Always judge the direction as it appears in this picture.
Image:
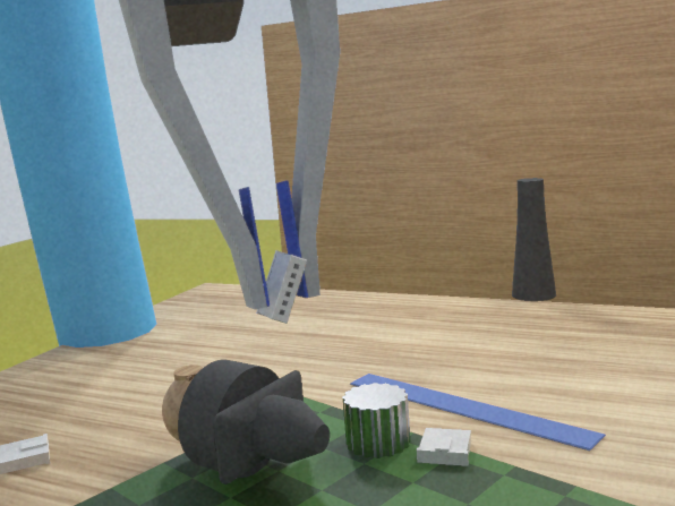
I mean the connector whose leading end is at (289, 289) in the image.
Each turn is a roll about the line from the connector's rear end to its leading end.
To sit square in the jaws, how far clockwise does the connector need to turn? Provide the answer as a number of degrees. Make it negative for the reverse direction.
-28
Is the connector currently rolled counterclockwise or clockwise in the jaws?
clockwise
